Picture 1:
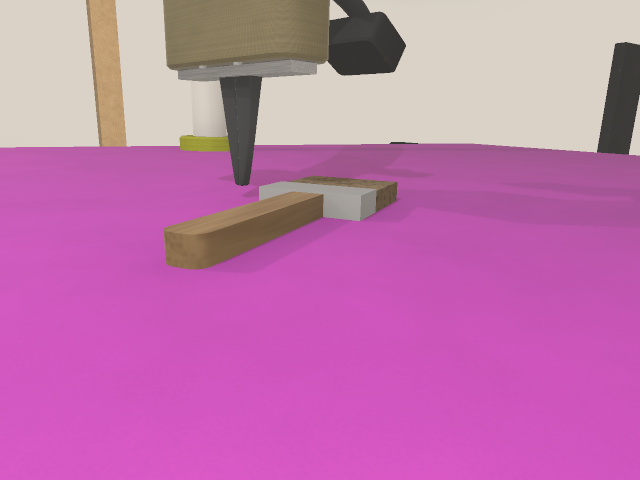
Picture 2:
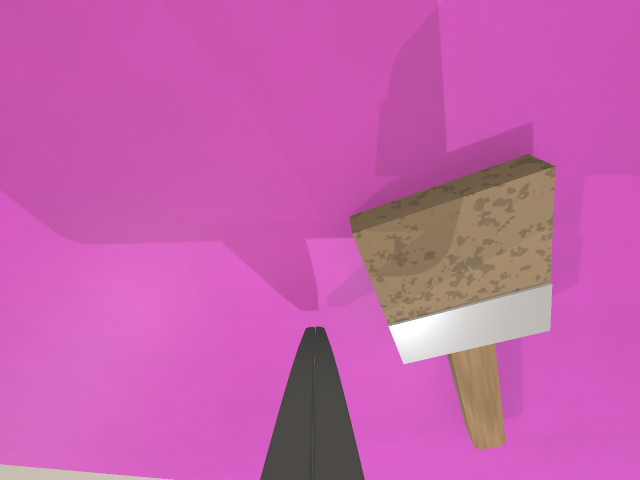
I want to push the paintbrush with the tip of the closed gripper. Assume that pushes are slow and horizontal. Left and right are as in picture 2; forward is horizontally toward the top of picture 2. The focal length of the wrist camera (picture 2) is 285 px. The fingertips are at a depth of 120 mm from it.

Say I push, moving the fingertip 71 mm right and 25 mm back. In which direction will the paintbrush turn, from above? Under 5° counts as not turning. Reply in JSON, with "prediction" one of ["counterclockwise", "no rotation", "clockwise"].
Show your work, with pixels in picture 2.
The push goes from [315, 330] to [466, 366].
In picture 2, it goes mostly right.
The center of mass is at [464, 327].
The push's line passes below the center of mass.
Pushing right, below the center of mass, turns it counterclockwise.
Answer: {"prediction": "counterclockwise"}
